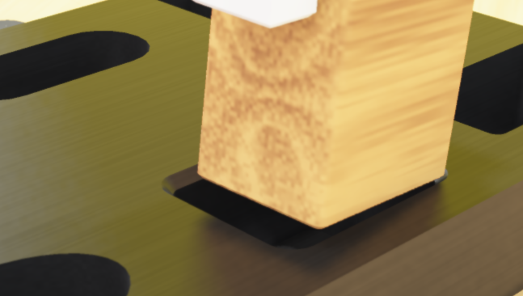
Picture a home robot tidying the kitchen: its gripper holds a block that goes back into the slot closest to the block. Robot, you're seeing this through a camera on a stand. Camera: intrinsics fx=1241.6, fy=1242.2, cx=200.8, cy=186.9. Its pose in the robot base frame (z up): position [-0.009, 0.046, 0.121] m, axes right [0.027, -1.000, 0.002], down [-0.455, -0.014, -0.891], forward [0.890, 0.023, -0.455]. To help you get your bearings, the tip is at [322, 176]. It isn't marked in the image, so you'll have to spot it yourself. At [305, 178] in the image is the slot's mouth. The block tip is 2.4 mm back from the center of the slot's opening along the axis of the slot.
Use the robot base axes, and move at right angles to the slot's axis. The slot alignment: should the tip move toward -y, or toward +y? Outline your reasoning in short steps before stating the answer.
Move to the right ≈ -2.9 mm, along [-0.08, -1.00, 0.00]
Move further from the camera ≈ 3.8 mm, along [1.00, -0.08, 0.00]
y: -2.9 × -1.0 + 3.8 × -0.08 = 2.6 mm
=> +y

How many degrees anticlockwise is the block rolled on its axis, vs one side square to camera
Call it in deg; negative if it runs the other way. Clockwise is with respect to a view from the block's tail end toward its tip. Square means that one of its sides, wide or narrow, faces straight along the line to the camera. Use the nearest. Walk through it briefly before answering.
Across its tip, its midline runs from [265, 152] to [384, 201]
Square to the camera, that would run from [248, 166] to [397, 186]
So it's rolled about 35° clockwise
=> -35

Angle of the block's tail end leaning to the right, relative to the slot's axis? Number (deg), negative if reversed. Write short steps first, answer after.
Tip at [322, 176]
20 mm back along its center line: [337, 64]
If it were straight, that would be at [328, 66]
The difference has a component of 9.1 px to the right
At about 6.16 px/mm, that's 9.1 / 6.16 = 1.5 mm
Its tail end leans asin(1.5 / 20) = 4° that way, so its tip points to the left
=> +4

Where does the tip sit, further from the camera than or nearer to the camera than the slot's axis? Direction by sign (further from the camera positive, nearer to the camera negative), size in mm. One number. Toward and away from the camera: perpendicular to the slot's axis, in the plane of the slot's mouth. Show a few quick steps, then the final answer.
Tip at [322, 176], slot at [305, 178]
Gap along the axis ≈ 2.4 mm
Pushed straight in, it lands at [322, 188]
Its miss has a component of 10.0 px nearer to the camera
Scale that way ≈ 2.61 px/mm
Offset = 10.0 / 2.61 = 3.8 mm
=> -3.8

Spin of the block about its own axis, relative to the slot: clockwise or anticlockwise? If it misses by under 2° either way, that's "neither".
Anticlockwise

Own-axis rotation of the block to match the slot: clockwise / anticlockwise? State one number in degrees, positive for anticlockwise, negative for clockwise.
-4

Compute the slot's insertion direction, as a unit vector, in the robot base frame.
[0.00, 0.00, -1.00]

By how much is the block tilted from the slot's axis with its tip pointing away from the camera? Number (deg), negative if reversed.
-4

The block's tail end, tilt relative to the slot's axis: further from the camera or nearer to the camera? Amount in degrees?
Further, 4°

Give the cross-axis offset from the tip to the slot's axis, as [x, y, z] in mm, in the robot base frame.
[4.0, 2.6, 0.0]

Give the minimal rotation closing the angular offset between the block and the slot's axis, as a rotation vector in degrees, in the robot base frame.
[-5, -3, 0]

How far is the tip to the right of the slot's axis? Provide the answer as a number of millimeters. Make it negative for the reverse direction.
+2.9

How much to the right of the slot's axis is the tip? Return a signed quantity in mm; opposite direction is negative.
+2.9
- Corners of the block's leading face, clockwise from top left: [198, 176], [325, 132], [441, 176], [319, 230]
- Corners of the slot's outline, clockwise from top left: [165, 184], [317, 121], [443, 172], [291, 247]
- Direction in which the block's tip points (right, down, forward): [-0.08, 0.91, 0.40]
